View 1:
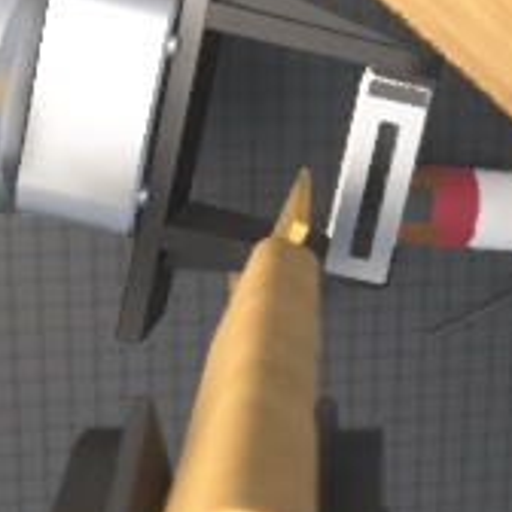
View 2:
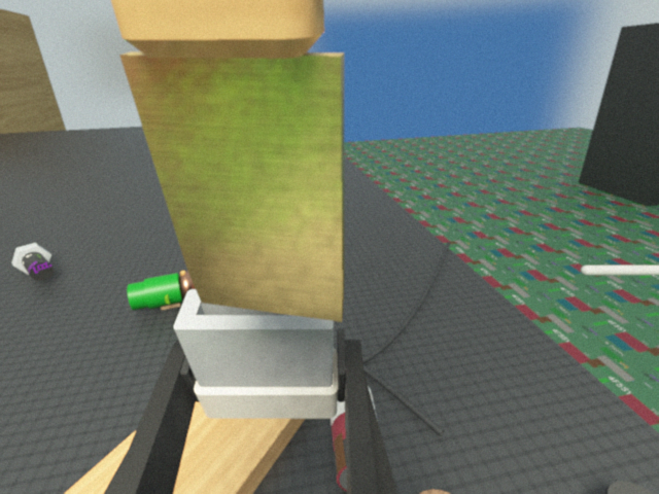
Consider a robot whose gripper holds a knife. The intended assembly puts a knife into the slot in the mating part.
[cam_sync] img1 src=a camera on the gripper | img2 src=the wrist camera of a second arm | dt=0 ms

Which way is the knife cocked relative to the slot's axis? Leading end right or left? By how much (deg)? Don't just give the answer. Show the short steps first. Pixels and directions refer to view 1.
Leading end at x=276, y=231
50 mm back along its center line: x=261, y=325
If it were straight, that would be at x=231, y=327
The difference has a component of 29.7 px right
At about 7.1 px/mm, that's 29.7 / 7.1 = 4.2 mm
Its back end leans asin(4.2 / 50) = 5° that way, so its leading end points left
=> Left, 5 degrees
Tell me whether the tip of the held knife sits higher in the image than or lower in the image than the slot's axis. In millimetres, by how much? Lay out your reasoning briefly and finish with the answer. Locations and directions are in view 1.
Leading end at x=276, y=231, slot at x=374, y=191
Gap along the axis ≈ 18.7 mm
Pushed straight in, it lands at x=288, y=206
Its miss has a component of 15.4 px down in the image
Scale that way ≈ 4.81 px/mm
Offset = 15.4 / 4.81 = 3.2 mm
=> Lower, 3.2 mm
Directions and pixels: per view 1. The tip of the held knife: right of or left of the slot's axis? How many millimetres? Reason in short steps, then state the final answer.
Leading end at x=276, y=231, slot at x=374, y=191
Gap along the axis ≈ 18.7 mm
Pushed straight in, it lands at x=288, y=206
Its miss has a component of 86.6 px left
Scale that way ≈ 4.94 px/mm
Offset = 86.6 / 4.94 = 17.5 mm
=> Left, 17.5 mm
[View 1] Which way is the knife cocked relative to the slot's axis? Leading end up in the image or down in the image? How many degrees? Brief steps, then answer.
Leading end at x=276, y=231
50 mm back along its center line: x=261, y=325
If it were straight, that would be at x=231, y=327
The difference has a component of 1.8 px up in the image
At about 6.78 px/mm, that's 1.8 / 6.78 = 0.3 mm
Its back end leans asin(0.3 / 50) = 0° that way
=> 0 degrees
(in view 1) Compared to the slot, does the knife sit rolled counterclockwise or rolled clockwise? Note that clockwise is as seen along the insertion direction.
Clockwise
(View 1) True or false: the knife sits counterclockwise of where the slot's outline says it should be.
False.
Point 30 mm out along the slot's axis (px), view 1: x=368, y=231
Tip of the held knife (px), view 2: x=269, y=309
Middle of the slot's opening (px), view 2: x=256, y=308
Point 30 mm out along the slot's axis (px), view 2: x=237, y=206
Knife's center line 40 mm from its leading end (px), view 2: x=229, y=65
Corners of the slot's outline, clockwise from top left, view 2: x=200, y=301, x=316, y=301, x=315, y=315, x=195, y=315
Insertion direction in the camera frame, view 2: [0.00, 0.77, 0.64]
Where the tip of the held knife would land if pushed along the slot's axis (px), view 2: x=278, y=367
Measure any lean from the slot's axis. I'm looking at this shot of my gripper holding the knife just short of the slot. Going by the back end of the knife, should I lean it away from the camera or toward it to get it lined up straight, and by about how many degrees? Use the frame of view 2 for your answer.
Toward the camera, 5°
